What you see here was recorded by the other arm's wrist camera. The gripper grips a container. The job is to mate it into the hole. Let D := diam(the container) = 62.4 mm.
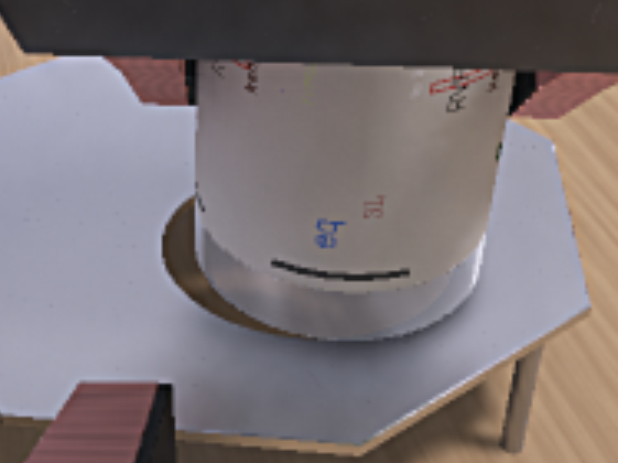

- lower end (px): [335, 250]
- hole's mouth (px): [305, 246]
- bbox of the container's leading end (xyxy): [204, 174, 468, 340]
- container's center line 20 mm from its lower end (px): [342, 177]
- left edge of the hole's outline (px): [162, 234]
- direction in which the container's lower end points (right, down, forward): [0.01, 0.80, 0.60]
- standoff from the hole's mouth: 2 mm
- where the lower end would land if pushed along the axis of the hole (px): [334, 257]
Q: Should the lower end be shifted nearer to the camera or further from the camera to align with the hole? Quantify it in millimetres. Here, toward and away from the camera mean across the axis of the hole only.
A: further, 3 mm
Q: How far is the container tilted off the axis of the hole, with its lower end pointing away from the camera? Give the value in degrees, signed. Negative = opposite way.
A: 3
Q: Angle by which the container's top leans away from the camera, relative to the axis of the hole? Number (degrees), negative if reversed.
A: -3
